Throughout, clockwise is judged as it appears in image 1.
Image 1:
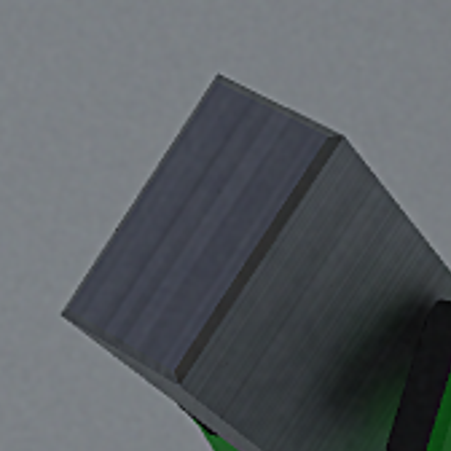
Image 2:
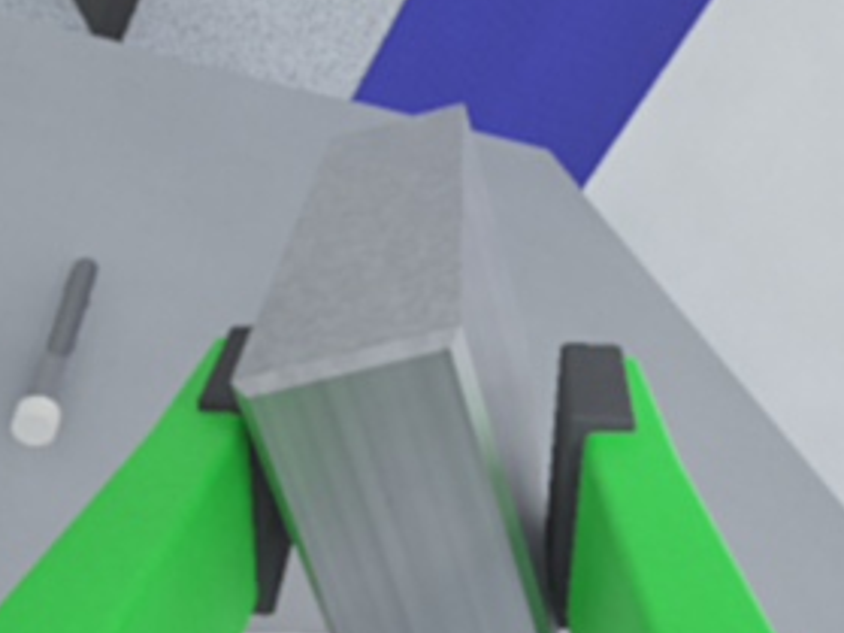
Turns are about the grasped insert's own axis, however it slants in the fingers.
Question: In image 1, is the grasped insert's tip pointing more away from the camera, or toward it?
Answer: Toward
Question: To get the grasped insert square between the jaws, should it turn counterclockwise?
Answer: Yes
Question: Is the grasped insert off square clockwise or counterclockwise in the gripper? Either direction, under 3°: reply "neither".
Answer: Clockwise
